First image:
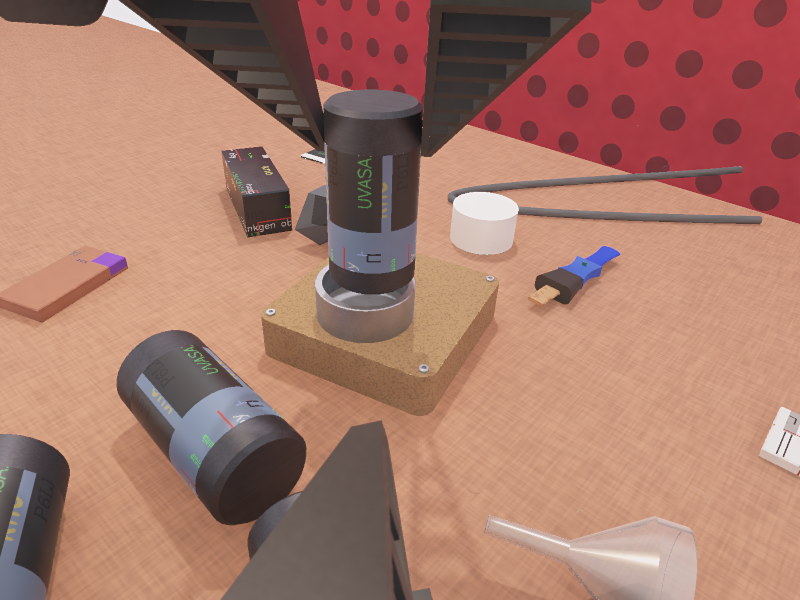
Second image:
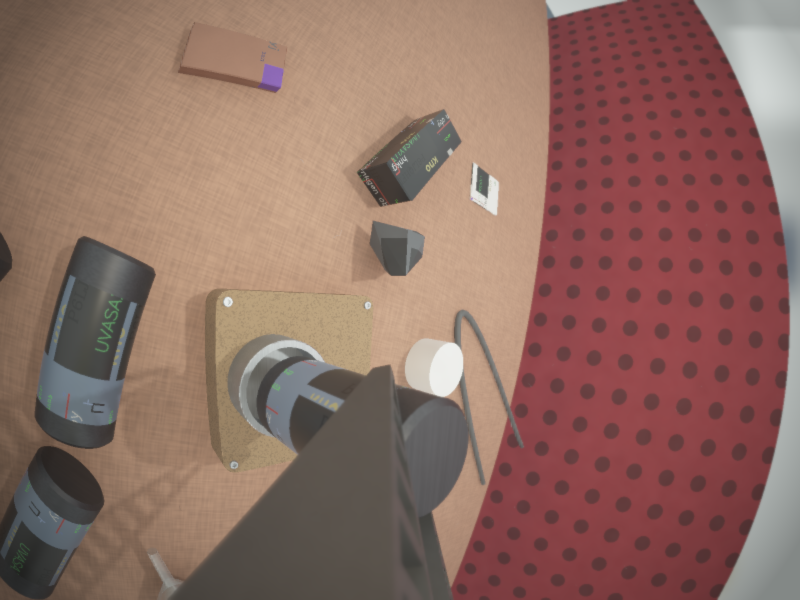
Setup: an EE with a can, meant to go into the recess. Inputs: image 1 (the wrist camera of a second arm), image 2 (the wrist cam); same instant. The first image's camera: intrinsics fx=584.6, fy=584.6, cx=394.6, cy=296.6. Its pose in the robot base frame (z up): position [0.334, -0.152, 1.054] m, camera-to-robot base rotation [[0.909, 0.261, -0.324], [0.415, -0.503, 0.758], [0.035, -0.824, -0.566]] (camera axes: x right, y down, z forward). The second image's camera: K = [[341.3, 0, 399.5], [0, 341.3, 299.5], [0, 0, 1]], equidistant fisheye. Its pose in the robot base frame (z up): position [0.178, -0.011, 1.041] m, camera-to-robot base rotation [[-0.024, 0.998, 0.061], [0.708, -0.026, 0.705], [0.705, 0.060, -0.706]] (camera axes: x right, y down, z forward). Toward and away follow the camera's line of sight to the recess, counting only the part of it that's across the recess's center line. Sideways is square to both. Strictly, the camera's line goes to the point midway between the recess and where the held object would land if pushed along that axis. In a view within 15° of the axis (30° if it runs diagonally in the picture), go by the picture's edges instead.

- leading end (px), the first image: (372, 274)
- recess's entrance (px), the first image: (365, 281)
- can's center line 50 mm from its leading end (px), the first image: (372, 172)
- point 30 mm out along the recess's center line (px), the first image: (365, 224)
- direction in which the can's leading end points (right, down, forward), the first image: [-0.03, 0.84, 0.54]
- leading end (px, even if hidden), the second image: (294, 398)
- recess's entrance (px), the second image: (287, 390)
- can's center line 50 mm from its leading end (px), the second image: (366, 434)
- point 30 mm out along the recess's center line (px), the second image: (322, 411)
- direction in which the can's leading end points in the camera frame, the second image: [-0.73, -0.04, 0.69]
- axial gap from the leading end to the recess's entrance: 4 mm
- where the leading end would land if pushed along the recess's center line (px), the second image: (290, 395)
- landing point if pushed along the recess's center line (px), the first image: (371, 281)
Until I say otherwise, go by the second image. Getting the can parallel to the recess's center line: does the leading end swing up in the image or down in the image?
up
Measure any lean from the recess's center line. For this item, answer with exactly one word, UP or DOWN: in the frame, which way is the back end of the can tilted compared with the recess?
UP
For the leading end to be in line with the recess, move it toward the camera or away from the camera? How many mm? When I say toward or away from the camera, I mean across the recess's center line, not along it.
toward, 3 mm
